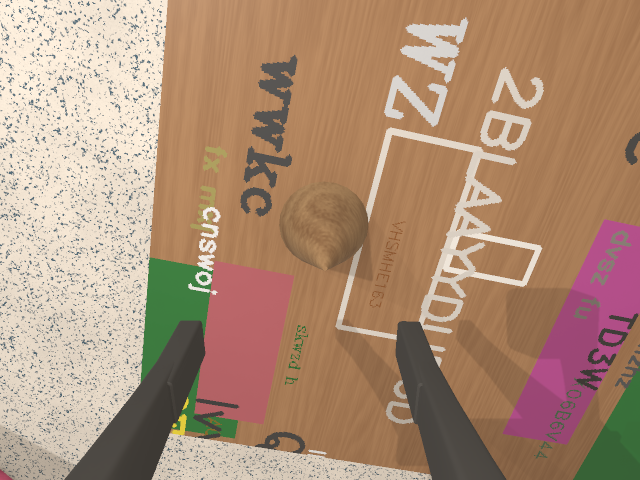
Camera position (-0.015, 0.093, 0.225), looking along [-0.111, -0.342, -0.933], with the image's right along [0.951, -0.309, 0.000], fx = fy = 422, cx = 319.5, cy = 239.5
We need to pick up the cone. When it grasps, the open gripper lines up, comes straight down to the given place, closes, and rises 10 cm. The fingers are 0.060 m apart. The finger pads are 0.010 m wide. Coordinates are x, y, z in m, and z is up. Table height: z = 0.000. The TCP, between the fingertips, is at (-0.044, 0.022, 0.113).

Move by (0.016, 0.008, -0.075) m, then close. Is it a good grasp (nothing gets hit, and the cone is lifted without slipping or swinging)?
No
